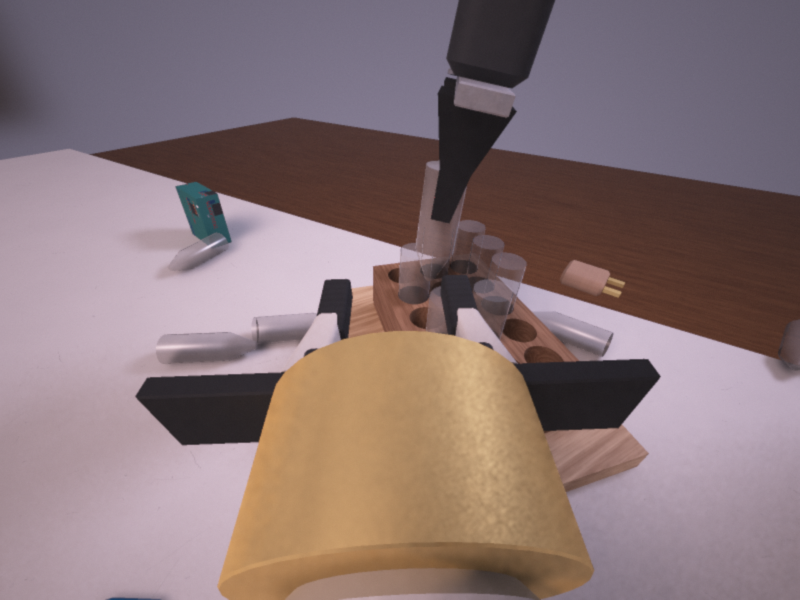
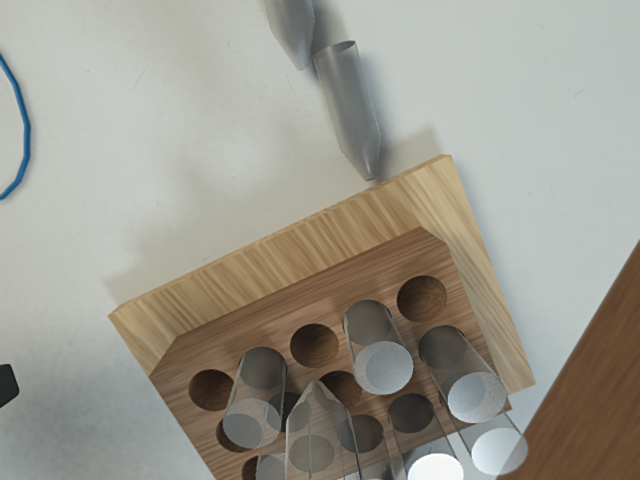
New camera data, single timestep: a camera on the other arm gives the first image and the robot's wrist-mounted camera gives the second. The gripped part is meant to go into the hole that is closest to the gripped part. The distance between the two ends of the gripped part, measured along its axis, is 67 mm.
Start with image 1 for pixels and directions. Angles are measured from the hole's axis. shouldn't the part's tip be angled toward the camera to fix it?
no
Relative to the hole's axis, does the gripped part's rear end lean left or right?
Right
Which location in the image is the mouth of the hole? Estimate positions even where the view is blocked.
(426, 317)
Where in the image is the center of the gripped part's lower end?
(429, 278)
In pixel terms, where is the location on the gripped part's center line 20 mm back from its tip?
(434, 249)
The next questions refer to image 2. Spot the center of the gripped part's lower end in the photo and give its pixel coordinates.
(315, 386)
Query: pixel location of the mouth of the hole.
(314, 346)
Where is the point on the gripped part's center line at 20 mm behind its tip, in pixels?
(319, 425)
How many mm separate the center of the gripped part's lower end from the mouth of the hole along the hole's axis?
32 mm
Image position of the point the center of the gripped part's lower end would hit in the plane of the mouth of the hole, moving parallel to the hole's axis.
(314, 344)
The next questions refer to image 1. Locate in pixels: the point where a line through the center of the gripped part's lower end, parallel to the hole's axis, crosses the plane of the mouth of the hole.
(425, 317)
